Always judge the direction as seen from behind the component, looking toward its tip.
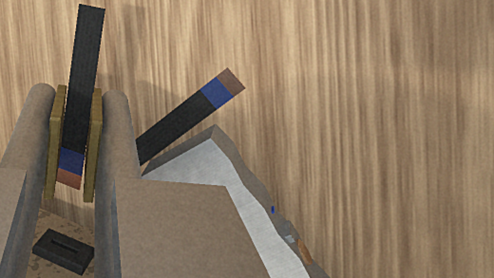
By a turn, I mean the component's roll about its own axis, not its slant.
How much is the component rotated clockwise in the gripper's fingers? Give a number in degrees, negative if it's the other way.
+25
